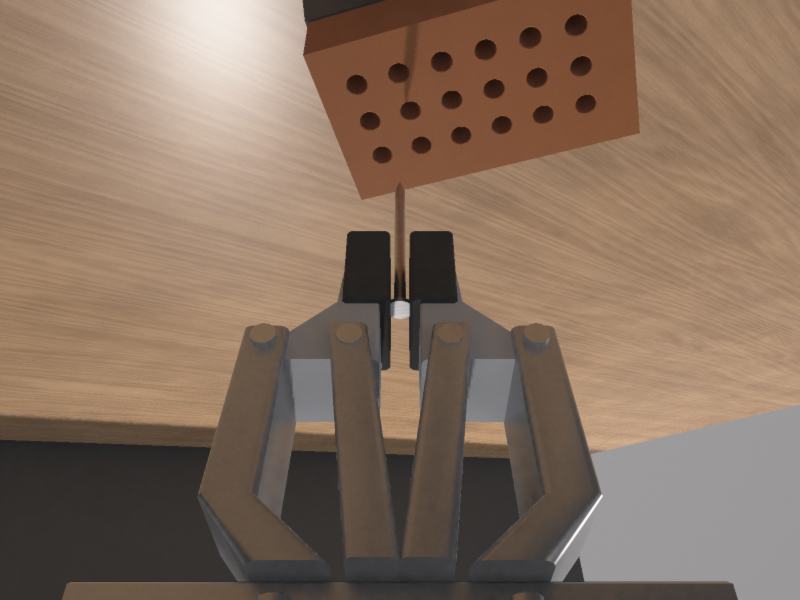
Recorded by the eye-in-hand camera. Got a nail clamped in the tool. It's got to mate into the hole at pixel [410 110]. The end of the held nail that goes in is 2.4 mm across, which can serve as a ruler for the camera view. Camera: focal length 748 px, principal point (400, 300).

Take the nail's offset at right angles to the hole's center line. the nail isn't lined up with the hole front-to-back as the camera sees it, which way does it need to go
forward, toward the camera

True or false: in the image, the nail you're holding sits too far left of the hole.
True

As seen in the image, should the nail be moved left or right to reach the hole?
Right

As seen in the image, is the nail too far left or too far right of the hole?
Too far left
